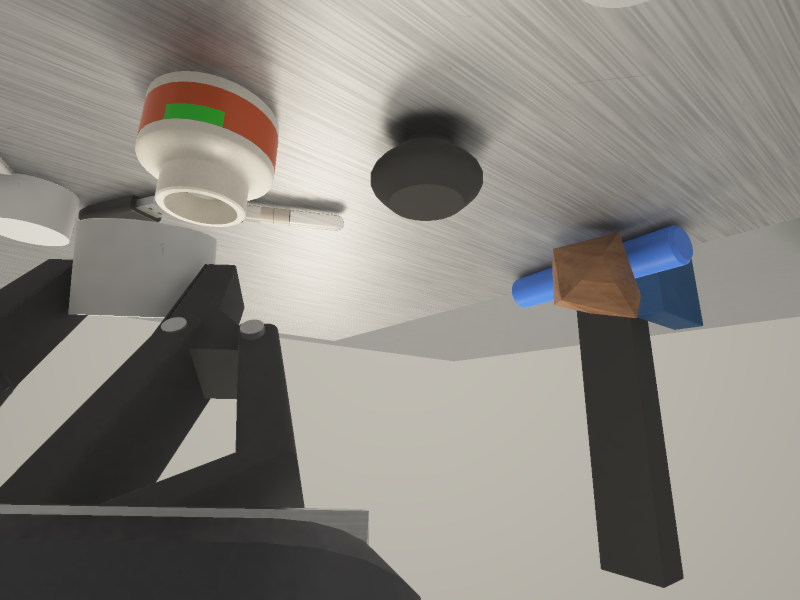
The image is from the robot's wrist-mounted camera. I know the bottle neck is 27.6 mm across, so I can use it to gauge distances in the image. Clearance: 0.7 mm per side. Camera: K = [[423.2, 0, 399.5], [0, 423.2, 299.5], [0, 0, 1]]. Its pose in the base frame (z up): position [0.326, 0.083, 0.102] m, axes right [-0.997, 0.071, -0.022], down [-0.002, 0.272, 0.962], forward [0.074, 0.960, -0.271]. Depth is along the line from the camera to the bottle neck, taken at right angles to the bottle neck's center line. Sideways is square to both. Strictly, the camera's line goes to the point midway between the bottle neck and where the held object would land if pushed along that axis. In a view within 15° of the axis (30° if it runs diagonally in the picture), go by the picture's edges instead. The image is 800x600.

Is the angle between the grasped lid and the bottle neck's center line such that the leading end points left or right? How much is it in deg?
5.2° left
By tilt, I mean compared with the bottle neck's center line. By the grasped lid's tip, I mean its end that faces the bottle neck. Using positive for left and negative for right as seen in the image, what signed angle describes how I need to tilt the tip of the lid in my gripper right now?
-5.2°
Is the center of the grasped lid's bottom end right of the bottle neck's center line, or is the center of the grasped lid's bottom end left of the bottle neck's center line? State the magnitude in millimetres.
11.5 mm left
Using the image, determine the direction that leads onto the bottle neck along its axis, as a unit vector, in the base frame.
[0.00, 0.00, -1.00]
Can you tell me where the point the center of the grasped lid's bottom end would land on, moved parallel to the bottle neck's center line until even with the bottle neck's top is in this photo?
(165, 165)
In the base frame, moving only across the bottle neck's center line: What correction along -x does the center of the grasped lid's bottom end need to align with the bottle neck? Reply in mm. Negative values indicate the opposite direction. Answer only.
-3.5
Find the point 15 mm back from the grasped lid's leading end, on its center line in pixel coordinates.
(147, 290)
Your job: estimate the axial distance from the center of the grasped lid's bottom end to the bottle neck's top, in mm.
20.4
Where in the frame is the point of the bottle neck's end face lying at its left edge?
(156, 198)
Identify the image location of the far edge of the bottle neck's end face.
(197, 224)
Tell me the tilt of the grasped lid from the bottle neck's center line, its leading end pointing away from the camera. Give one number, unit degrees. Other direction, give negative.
-10.7
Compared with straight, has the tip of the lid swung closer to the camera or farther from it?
closer
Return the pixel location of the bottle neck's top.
(201, 209)
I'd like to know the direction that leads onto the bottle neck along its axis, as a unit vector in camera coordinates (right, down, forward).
[0.02, -0.96, 0.27]
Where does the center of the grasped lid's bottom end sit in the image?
(151, 233)
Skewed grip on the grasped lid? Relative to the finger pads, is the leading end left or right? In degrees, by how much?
0.4° right
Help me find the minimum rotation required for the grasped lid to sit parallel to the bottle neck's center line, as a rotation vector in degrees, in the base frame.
[12, -2, 0]
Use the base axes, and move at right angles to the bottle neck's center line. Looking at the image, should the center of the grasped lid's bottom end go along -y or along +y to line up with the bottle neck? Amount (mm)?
25.6 mm +y
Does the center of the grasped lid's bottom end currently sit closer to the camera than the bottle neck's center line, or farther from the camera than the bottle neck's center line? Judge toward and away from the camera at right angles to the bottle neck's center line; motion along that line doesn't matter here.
closer
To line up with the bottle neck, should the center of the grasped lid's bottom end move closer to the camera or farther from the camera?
farther
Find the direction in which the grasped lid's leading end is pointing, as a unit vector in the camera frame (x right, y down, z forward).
[0.04, -1.00, 0.07]
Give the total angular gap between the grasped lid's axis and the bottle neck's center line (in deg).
11.9
